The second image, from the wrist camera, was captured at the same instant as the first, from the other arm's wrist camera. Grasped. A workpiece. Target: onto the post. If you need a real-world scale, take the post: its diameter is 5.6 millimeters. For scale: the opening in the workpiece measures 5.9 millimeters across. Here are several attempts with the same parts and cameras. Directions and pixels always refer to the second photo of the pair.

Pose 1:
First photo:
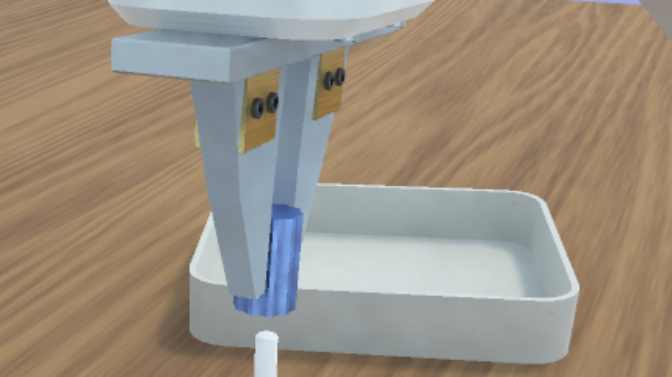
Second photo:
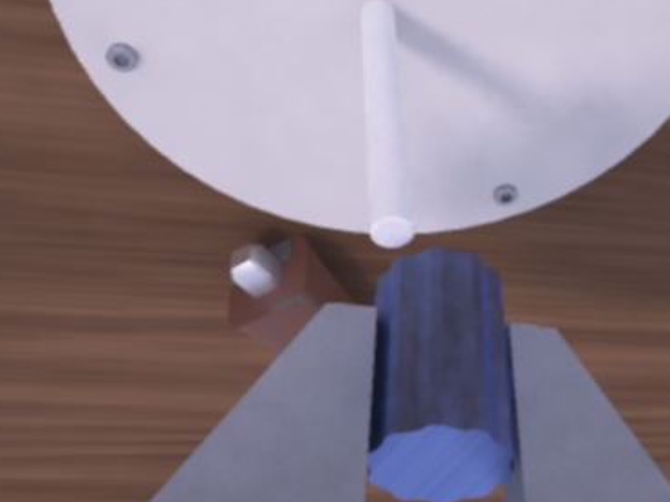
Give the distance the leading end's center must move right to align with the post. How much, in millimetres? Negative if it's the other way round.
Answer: -5.1
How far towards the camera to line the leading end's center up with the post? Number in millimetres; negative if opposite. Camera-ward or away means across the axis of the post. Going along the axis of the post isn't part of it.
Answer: +0.1
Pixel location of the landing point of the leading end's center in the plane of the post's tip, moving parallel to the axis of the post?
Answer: (432,231)

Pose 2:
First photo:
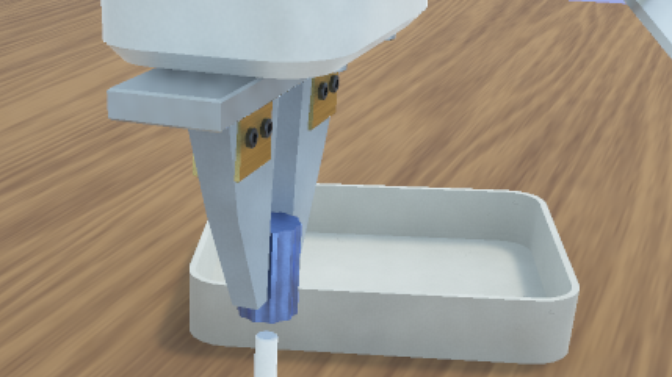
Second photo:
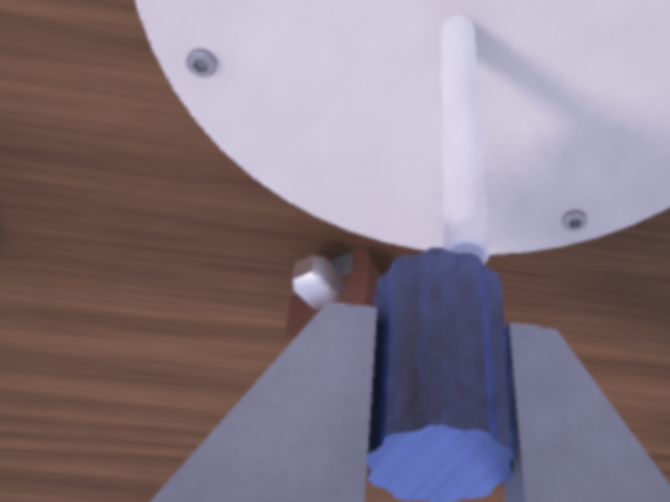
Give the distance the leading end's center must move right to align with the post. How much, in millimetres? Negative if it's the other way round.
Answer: +3.4
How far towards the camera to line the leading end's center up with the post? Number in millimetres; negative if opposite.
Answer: +0.6
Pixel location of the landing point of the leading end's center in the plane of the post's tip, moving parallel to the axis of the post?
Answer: (439,260)

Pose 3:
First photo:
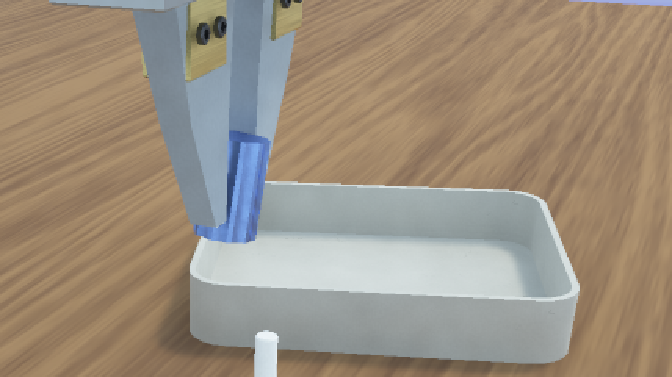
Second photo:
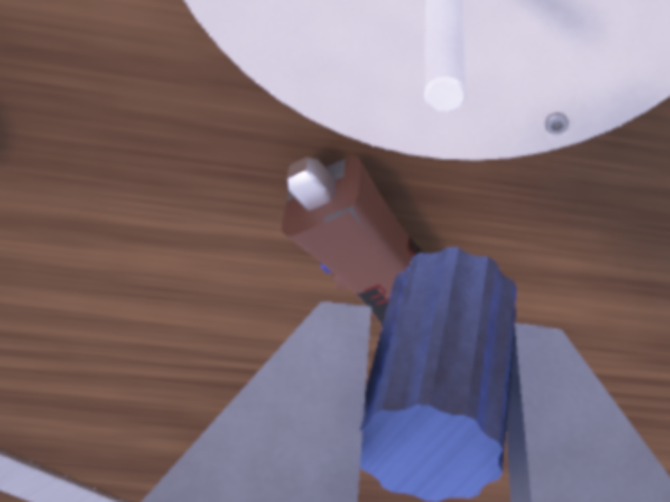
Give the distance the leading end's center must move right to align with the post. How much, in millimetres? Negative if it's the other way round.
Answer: -0.8
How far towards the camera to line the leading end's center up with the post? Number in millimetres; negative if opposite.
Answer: +10.9
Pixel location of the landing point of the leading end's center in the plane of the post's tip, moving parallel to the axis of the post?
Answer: (452,159)

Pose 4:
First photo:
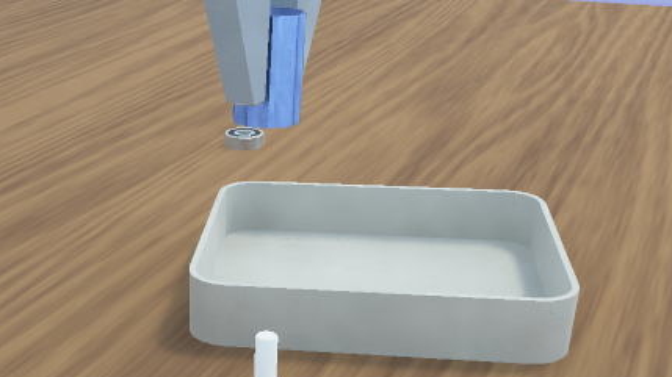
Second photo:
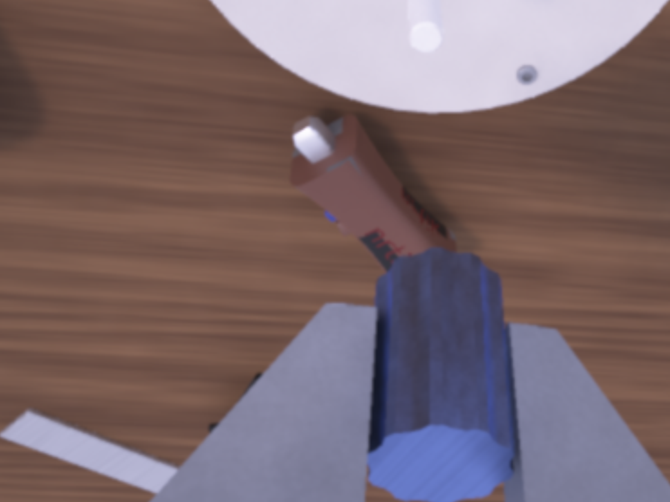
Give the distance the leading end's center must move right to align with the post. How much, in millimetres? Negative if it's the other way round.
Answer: +0.5
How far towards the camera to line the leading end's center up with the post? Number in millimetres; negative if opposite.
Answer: +1.8
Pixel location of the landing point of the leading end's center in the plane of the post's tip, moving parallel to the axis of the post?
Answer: (424,48)

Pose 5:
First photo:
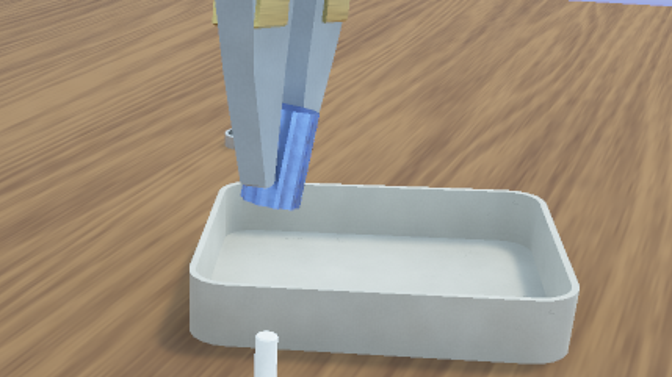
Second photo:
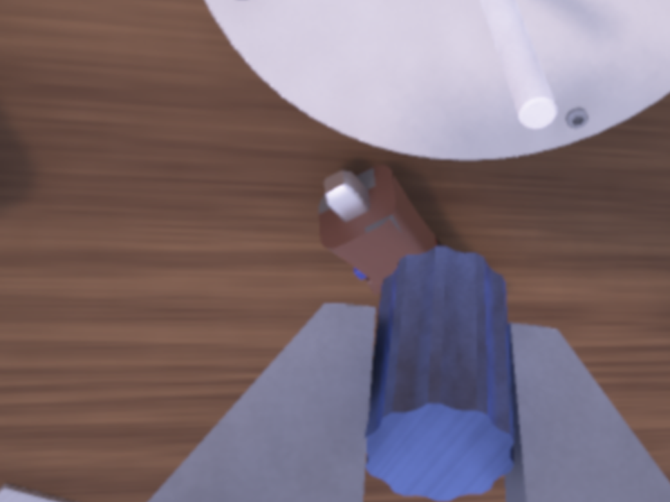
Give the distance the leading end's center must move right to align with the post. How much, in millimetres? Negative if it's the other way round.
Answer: +18.0
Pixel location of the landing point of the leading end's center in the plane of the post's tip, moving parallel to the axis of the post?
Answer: (416,144)

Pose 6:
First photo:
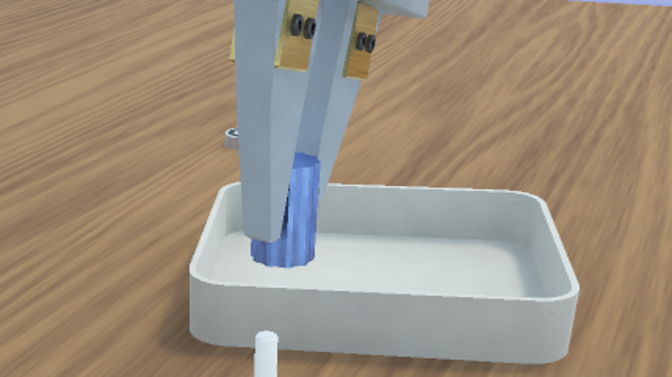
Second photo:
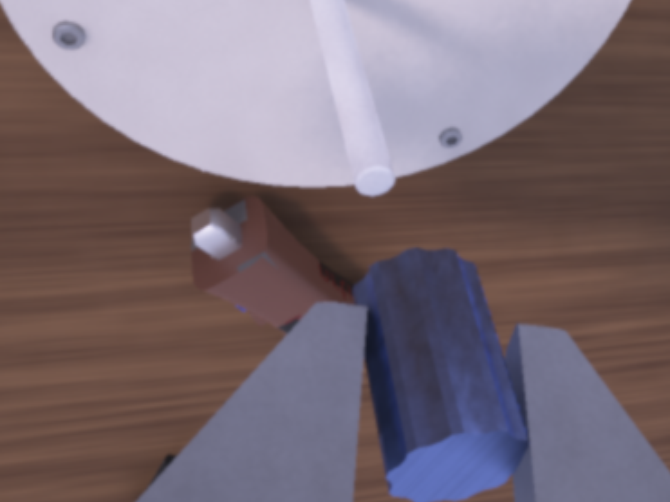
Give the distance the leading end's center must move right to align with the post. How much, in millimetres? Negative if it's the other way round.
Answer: -1.4
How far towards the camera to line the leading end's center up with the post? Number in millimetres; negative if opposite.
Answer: -3.2
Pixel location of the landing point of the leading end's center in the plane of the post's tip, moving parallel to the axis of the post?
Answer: (381,164)
